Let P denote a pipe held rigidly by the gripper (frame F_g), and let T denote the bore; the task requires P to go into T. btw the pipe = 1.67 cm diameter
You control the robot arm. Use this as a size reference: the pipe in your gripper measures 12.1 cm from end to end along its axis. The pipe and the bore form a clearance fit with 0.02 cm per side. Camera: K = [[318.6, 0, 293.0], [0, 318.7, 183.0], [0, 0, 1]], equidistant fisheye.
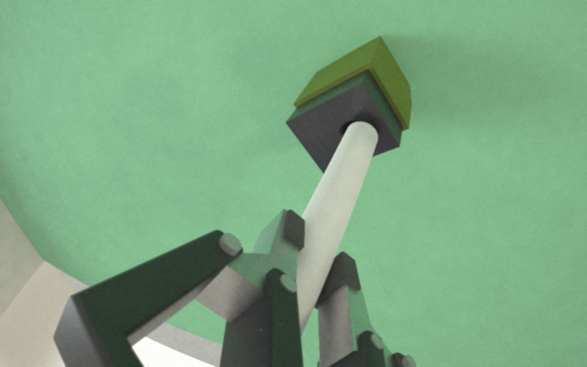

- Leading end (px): (362, 136)
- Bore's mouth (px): (356, 136)
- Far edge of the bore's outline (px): (352, 148)
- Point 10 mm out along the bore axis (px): (352, 146)
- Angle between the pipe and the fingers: 29°
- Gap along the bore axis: 0.006 m
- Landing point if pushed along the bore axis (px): (363, 130)
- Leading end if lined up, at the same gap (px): (354, 141)
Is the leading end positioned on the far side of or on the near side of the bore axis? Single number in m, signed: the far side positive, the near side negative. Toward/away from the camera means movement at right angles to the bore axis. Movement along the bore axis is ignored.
-0.005
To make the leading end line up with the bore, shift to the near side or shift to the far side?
Far side
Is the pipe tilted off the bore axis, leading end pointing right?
Yes
